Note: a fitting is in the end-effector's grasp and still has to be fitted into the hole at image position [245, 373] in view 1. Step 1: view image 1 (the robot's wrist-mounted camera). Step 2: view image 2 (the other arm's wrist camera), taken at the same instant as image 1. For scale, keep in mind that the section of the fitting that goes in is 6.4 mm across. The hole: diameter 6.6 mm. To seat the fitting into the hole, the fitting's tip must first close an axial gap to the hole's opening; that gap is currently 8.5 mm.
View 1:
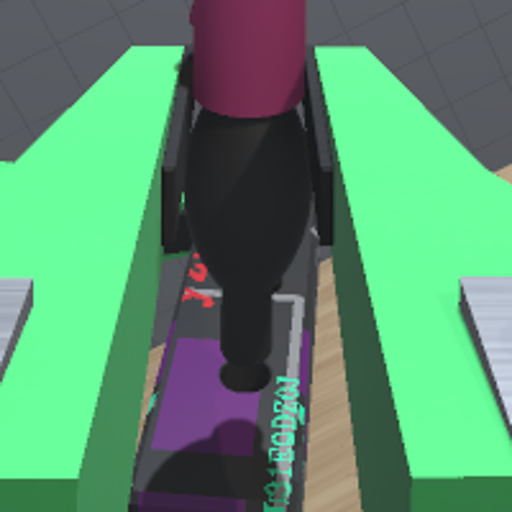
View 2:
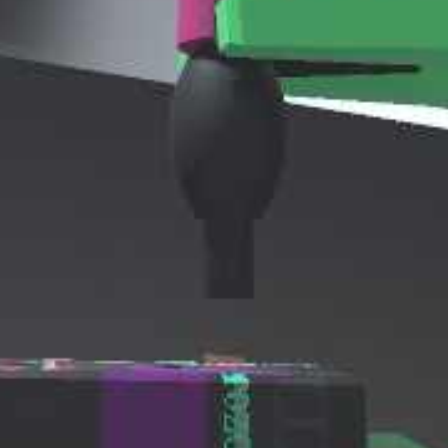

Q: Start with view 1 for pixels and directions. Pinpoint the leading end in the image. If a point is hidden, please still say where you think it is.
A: [246, 349]
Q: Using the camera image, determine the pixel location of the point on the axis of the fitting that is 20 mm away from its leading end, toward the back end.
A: [247, 195]
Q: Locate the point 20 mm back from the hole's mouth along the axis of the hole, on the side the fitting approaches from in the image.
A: [246, 228]
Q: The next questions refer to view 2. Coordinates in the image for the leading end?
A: [229, 298]
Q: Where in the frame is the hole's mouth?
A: [175, 366]
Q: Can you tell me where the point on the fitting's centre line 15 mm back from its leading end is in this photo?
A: [228, 181]
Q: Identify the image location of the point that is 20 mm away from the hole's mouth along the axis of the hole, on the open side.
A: [175, 207]
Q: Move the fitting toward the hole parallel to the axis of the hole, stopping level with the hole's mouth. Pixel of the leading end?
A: [229, 366]
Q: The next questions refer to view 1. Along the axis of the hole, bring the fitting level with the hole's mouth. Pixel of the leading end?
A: [245, 414]
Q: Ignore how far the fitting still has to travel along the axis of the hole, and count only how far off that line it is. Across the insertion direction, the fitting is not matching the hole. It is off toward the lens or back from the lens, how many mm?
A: Toward the lens, 7.0 mm.
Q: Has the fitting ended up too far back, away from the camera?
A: No
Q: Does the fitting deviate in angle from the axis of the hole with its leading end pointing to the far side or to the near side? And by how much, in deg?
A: 0.0°
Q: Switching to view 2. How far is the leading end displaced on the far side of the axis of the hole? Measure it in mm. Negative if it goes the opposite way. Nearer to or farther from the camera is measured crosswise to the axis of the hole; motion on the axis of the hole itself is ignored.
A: +1.8
